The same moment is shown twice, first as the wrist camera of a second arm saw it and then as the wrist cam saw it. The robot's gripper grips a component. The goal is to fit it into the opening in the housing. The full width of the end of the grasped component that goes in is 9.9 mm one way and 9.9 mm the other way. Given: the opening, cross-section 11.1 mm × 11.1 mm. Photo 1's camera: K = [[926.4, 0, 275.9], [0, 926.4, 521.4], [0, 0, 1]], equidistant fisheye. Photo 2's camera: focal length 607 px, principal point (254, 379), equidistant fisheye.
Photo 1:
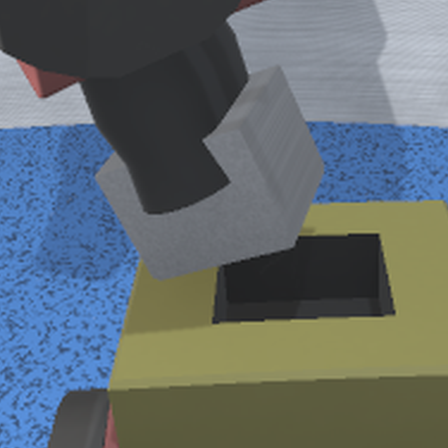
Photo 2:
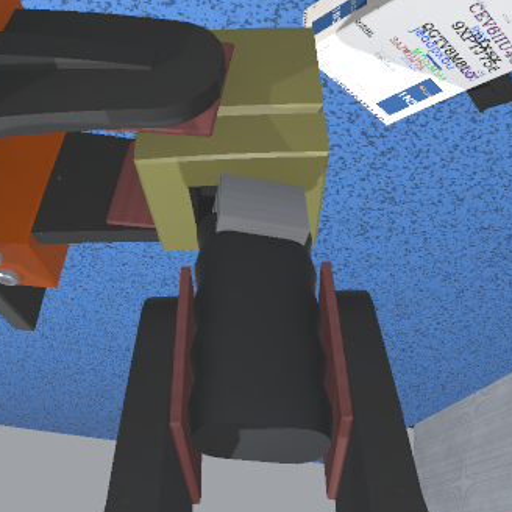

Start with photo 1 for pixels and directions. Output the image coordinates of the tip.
(243, 225)
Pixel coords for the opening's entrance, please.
(301, 274)
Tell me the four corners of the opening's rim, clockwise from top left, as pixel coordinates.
(220, 240), (379, 233), (396, 316), (211, 323)
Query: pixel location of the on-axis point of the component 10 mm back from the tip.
(177, 94)
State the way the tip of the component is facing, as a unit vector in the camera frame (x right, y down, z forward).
[0.39, 0.66, 0.65]
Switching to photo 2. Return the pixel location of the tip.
(253, 210)
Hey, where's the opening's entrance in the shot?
(235, 208)
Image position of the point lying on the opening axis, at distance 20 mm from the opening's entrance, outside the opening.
(238, 355)
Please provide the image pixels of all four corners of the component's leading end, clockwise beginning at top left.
(222, 173), (301, 186), (281, 244), (209, 233)
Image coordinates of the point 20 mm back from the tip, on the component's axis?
(258, 335)
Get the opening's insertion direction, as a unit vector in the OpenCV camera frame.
[-0.03, -0.96, 0.28]
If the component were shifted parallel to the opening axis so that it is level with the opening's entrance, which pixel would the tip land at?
(253, 192)
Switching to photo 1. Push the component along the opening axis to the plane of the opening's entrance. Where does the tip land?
(246, 260)
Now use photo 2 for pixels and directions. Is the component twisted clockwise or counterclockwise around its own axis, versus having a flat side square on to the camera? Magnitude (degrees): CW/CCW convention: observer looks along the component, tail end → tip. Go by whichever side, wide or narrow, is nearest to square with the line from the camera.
14° clockwise
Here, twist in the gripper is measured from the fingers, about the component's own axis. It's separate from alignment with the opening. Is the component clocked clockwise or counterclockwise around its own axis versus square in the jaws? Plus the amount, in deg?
14° clockwise
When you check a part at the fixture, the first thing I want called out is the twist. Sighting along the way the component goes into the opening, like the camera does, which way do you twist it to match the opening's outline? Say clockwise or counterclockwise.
counterclockwise
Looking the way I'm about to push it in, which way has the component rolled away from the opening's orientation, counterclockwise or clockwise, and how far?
Clockwise, 14°.
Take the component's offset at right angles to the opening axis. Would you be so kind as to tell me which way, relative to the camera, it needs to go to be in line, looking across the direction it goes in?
Away from the camera
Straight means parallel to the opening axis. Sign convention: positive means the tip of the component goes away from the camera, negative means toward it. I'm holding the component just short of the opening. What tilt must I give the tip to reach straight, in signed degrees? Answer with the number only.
-20
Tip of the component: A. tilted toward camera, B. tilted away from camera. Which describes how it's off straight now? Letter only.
B
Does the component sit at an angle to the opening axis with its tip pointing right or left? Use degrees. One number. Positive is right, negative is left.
0
